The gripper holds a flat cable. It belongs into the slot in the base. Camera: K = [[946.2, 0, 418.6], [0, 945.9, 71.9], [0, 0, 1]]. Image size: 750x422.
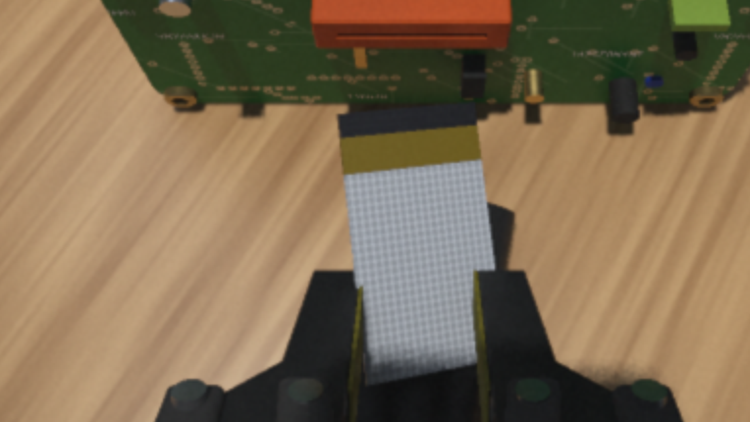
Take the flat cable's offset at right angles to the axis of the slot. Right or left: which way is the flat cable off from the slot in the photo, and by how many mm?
Left, 0.6 mm
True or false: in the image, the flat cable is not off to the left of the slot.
False
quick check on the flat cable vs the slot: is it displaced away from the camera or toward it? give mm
away from the camera, 3.0 mm
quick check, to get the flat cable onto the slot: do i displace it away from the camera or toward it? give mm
toward the camera, 3.0 mm
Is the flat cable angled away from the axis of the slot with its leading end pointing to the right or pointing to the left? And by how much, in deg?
7° left
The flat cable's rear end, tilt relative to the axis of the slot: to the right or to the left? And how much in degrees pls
7° right
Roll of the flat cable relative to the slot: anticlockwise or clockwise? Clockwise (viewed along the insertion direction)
Clockwise
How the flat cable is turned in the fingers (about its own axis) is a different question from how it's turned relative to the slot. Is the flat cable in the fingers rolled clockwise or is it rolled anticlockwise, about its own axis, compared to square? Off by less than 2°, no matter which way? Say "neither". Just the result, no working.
Clockwise
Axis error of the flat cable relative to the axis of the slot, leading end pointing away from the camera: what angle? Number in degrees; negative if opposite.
-19
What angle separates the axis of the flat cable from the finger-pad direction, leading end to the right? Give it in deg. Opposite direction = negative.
-7
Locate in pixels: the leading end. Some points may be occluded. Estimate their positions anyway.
(407, 108)
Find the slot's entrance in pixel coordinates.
(411, 36)
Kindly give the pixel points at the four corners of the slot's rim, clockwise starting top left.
(337, 33), (485, 33), (485, 38), (337, 38)
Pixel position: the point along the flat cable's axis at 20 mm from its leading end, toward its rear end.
(421, 227)
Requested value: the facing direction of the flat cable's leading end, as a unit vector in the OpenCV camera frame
[-0.12, -0.99, 0.11]
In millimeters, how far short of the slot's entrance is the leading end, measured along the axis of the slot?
12.2 mm
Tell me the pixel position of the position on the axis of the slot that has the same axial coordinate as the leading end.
(411, 100)
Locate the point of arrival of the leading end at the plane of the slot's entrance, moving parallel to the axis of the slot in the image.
(407, 44)
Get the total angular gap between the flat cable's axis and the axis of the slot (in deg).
21
